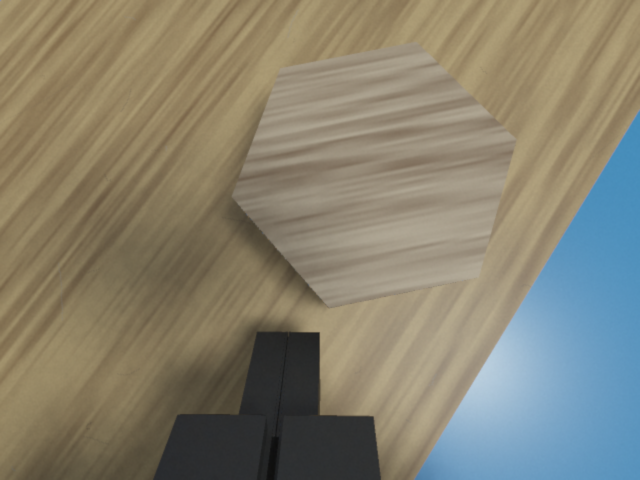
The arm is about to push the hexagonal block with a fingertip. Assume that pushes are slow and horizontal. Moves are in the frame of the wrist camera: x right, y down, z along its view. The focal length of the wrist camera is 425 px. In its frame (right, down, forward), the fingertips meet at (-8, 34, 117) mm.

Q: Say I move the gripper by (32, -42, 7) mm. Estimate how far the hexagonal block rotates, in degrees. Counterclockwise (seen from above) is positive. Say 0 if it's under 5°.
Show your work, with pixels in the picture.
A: The push goes from (290, 364) to (401, 213).
In the picture, it goes mostly up.
The center of mass is at (370, 182).
The push's line passes right of the center of mass.
Pushing up, right of the center of mass, turns it counterclockwise.
Answer: 28

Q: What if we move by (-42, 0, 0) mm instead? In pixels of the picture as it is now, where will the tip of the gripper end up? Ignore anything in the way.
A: (137, 364)

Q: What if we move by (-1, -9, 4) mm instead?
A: (288, 328)
